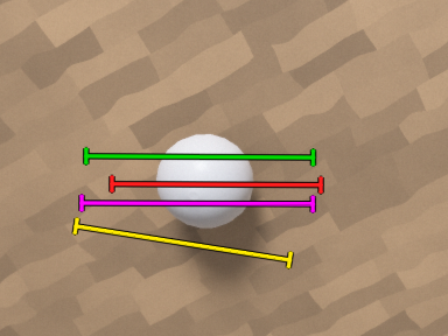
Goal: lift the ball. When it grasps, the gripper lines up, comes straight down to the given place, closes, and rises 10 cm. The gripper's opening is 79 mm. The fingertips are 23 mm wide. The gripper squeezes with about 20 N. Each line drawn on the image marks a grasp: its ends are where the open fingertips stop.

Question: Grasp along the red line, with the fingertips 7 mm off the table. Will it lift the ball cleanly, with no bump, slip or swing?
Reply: Yes
